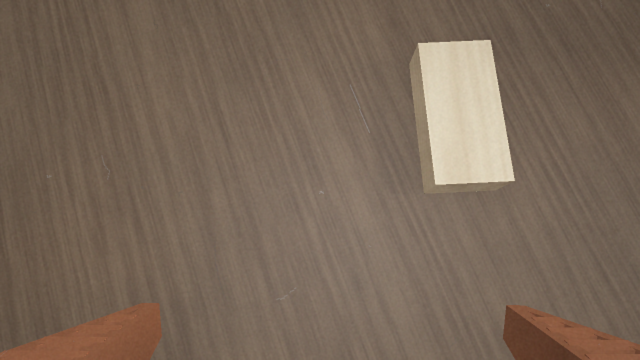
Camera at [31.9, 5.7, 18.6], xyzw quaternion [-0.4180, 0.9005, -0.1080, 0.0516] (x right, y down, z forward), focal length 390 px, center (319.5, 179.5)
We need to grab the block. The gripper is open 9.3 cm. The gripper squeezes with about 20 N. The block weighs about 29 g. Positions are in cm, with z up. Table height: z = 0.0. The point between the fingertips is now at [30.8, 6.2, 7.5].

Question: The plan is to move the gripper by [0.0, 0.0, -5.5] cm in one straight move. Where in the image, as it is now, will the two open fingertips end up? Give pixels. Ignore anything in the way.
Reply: [214, 304] and [442, 306]

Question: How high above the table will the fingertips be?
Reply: 2.0 cm

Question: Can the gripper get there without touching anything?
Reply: Yes.
